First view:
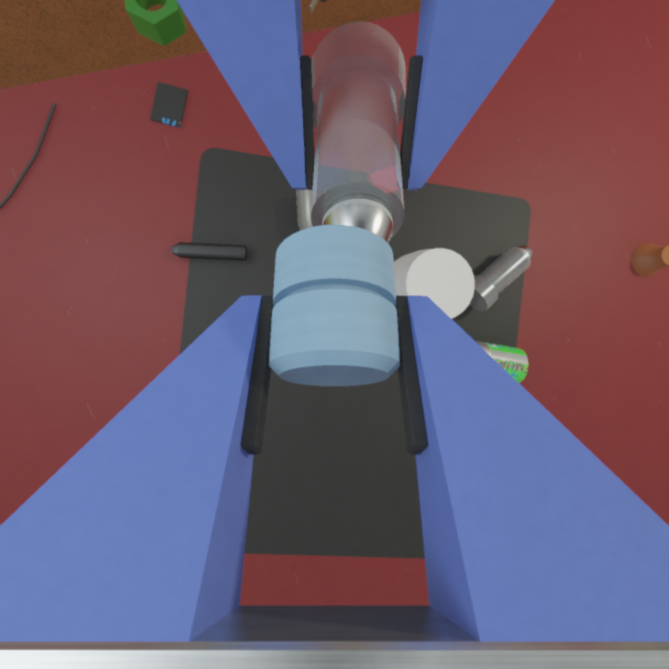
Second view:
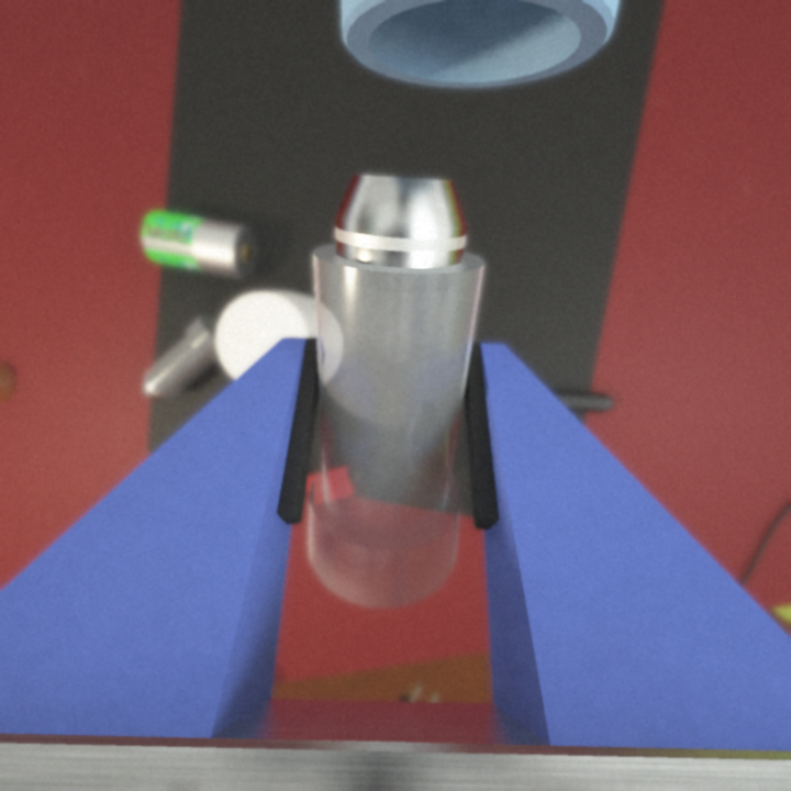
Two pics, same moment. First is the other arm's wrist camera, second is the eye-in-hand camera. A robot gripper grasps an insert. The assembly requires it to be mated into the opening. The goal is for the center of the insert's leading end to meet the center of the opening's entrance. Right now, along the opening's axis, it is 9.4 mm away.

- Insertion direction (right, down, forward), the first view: [0.00, 0.95, -0.31]
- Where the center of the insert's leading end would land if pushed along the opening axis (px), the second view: (407, 85)
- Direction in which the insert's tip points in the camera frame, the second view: [0.06, -0.87, -0.49]
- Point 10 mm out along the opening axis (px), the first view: (334, 217)
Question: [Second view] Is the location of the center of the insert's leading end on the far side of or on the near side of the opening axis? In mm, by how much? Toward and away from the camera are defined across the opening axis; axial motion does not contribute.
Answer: Far side, 11 mm
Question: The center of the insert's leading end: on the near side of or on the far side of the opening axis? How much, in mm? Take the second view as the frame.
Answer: Far side, 11 mm
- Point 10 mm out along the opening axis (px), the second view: (459, 175)
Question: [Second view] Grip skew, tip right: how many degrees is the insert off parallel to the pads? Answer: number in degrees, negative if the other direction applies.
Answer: 1
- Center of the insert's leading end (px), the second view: (403, 177)
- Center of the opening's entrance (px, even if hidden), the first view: (334, 259)
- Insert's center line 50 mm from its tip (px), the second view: (386, 478)
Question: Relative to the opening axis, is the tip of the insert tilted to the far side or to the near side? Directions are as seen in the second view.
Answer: Near side
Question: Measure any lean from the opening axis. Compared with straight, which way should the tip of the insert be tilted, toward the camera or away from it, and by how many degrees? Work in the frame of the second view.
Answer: Away from the camera, 5°
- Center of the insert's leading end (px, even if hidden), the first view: (357, 249)
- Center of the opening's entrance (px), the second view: (470, 50)
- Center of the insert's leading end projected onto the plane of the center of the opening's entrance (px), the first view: (358, 284)
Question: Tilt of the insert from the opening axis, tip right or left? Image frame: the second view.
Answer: Right
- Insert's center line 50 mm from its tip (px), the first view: (356, 115)
